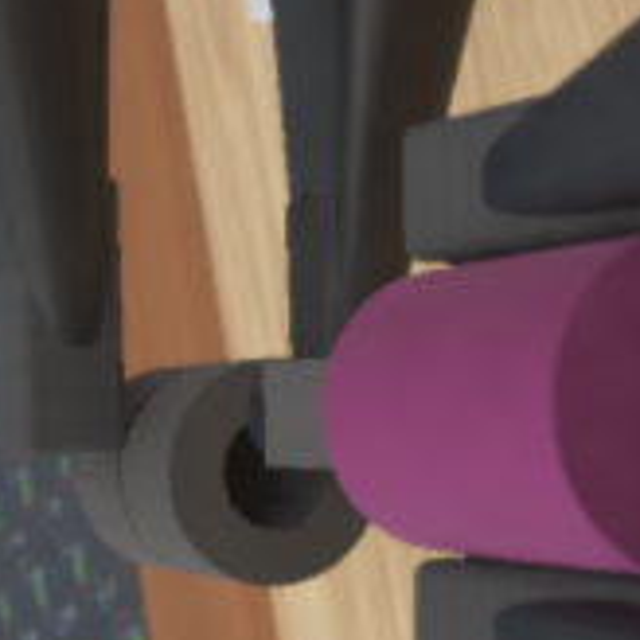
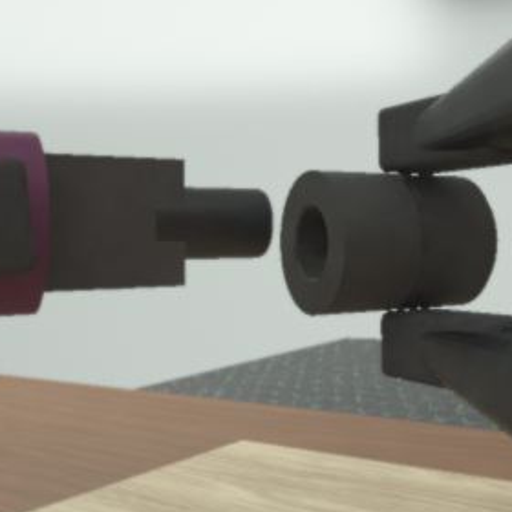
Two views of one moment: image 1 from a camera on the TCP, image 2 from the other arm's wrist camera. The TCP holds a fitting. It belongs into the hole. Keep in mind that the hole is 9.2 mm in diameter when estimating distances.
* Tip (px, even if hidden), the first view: (295, 413)
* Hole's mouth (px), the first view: (279, 471)
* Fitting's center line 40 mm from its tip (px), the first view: (591, 406)
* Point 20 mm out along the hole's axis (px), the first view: (395, 475)
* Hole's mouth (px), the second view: (310, 242)
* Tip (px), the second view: (260, 223)
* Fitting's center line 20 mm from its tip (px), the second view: (74, 223)
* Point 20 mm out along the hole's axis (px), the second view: (147, 245)
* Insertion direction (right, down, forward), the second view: [0.82, 0.00, 0.57]
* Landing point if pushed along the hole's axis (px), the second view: (326, 223)
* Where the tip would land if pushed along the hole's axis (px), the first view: (250, 415)

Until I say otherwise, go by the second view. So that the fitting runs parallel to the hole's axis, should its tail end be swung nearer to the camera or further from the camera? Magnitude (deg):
0°

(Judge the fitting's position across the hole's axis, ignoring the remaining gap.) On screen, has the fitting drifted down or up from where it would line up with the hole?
Up

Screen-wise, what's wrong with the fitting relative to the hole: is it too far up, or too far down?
It's too far up on the screen.

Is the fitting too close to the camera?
Yes.
